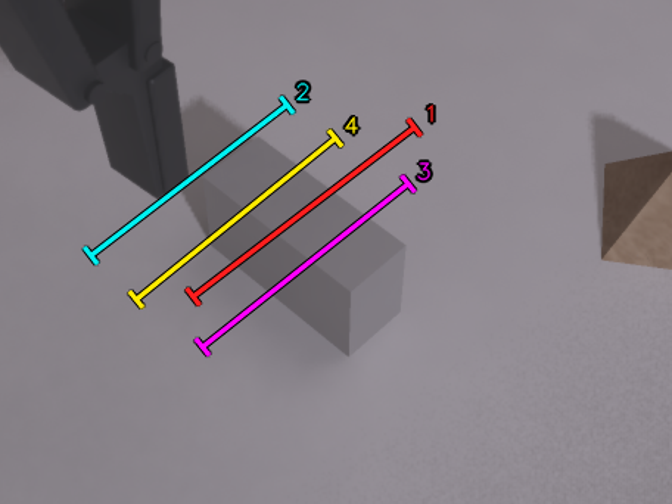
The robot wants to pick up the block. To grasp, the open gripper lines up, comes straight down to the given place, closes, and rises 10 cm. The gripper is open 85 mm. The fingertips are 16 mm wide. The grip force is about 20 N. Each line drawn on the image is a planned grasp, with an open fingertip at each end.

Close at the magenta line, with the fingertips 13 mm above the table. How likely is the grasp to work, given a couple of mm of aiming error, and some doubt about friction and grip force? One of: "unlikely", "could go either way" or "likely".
likely
